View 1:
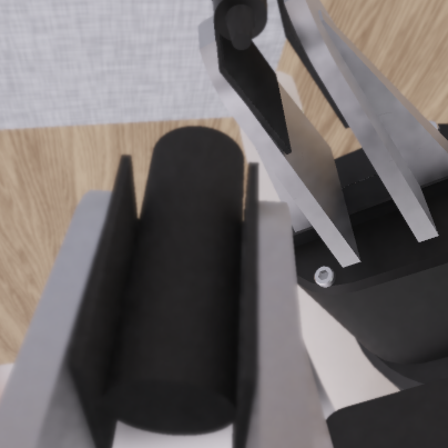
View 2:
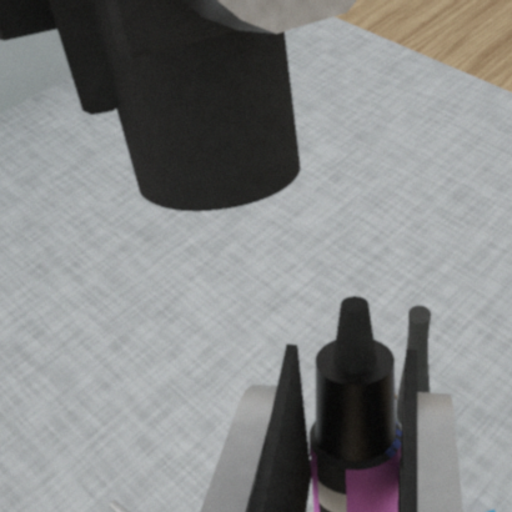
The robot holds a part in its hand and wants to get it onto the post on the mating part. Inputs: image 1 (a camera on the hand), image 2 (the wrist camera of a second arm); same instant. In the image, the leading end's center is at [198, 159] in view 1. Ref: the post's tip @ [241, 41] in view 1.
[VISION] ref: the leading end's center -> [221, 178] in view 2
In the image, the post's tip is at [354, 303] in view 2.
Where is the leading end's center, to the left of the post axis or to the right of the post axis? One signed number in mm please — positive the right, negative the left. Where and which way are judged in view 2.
-11.3
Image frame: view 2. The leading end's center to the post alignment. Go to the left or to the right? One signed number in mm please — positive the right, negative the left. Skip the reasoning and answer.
11.3
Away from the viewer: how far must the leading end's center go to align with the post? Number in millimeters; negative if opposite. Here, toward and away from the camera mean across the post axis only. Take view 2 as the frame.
3.2
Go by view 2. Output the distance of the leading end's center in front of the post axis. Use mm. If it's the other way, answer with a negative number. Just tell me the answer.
3.2
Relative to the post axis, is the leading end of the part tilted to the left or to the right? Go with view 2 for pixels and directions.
right
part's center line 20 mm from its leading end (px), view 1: [184, 279]
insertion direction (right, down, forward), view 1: [0.03, -0.67, 0.74]
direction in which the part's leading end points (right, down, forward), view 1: [0.08, -0.69, 0.72]
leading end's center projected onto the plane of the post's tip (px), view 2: [241, 329]
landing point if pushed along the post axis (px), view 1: [201, 96]
